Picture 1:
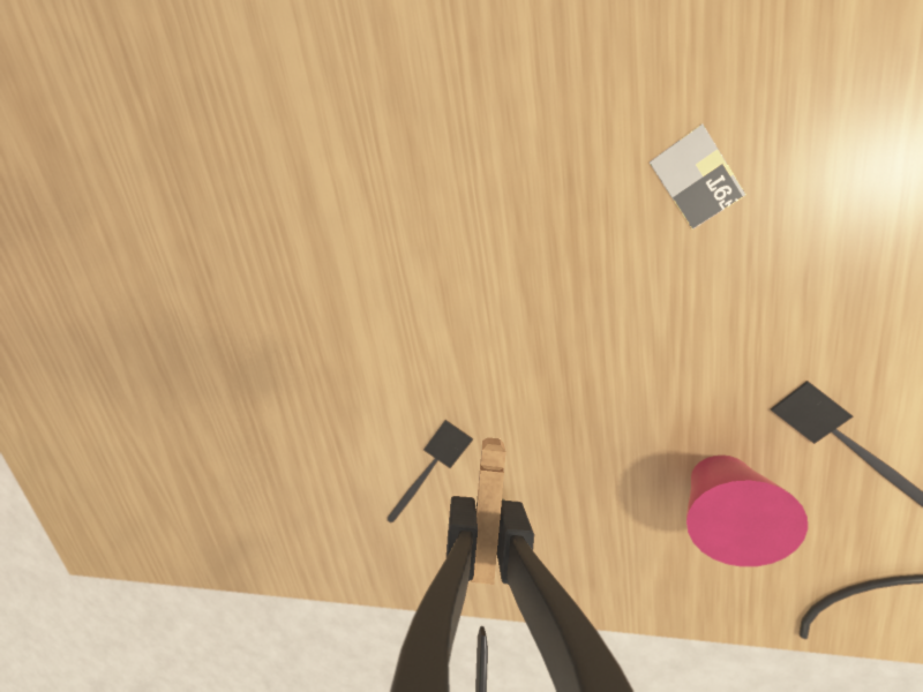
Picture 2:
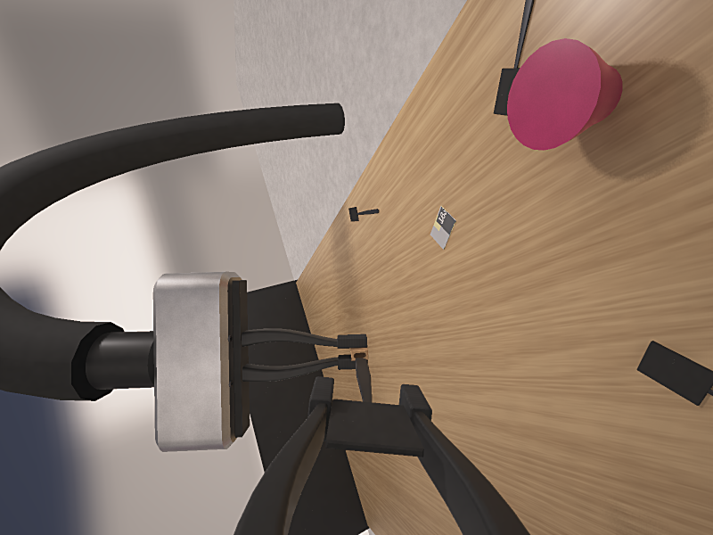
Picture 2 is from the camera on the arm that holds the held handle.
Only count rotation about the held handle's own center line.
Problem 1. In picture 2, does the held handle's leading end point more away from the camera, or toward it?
away
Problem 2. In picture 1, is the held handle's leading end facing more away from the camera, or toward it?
toward
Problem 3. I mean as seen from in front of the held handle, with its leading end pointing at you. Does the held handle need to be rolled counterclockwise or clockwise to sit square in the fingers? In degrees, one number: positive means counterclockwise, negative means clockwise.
0.0
